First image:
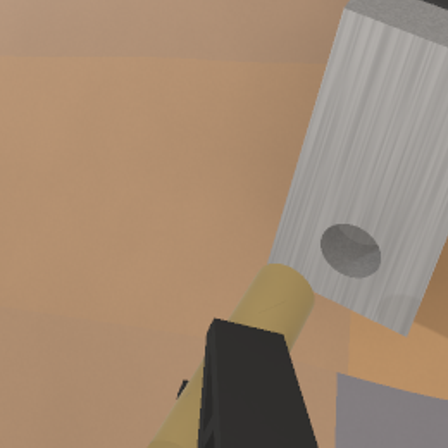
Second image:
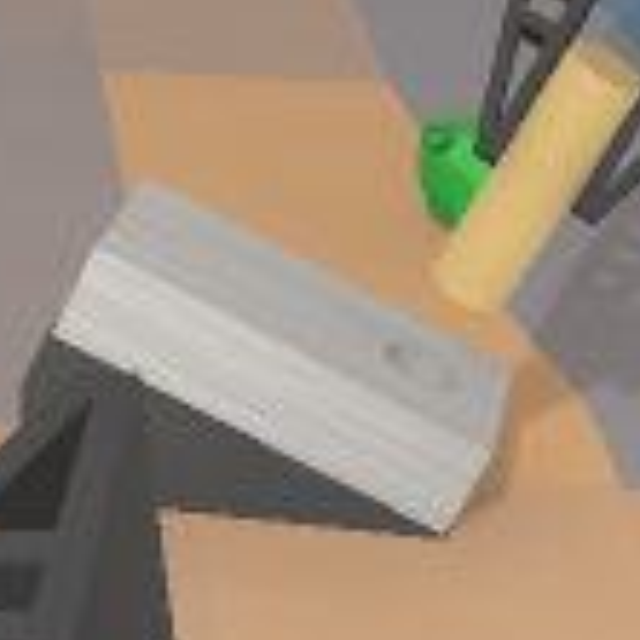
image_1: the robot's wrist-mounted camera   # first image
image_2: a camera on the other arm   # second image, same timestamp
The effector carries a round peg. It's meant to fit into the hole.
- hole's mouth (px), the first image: [350, 251]
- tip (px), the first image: [284, 290]
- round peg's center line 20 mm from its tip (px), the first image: [233, 380]
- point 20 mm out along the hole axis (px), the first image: [319, 326]
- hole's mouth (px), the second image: [422, 367]
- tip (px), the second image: [467, 286]
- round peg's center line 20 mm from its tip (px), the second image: [542, 168]
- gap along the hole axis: 1.7 cm
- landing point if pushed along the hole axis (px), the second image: [410, 387]
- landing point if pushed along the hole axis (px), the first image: [314, 230]
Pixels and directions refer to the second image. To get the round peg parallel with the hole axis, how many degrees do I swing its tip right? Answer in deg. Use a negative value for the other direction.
3
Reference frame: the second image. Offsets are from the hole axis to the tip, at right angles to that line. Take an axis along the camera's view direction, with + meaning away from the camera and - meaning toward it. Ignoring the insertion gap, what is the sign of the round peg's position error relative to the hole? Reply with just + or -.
-
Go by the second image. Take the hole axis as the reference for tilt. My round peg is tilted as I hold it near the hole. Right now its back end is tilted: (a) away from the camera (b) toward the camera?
b
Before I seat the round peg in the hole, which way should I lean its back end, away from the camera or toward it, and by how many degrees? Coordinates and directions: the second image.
Away from the camera, by 3 degrees.
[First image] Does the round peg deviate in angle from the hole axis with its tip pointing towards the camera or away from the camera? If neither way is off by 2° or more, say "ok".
towards
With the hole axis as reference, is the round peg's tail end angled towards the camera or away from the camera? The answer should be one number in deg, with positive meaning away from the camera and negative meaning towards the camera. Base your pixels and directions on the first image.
3
